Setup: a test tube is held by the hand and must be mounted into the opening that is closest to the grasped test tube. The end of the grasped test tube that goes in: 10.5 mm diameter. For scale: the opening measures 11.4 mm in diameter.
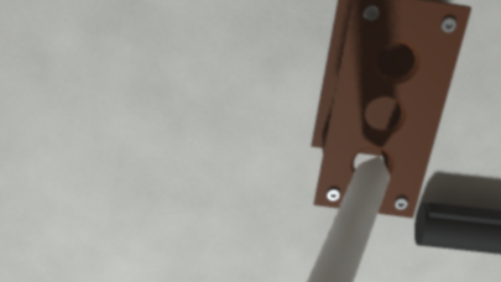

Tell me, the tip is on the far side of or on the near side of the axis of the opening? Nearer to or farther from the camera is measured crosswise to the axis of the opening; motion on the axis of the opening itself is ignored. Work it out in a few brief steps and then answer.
Tip at (378, 160), opening at (372, 165)
Gap along the axis ≈ 4.4 mm
Pushed straight in, it lands at (376, 153)
Its miss has a component of 10.1 px to the near side
Scale that way ≈ 2.77 px/mm
Offset = 10.1 / 2.77 = 3.6 mm
=> Near side
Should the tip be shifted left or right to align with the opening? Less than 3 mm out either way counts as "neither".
neither
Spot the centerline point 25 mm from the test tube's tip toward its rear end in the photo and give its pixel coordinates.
(361, 203)
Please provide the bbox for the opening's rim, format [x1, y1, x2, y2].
[354, 149, 390, 180]
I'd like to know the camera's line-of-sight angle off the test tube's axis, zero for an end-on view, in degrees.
32 deg
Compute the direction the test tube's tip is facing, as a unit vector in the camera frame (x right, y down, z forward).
[0.29, -0.51, 0.81]
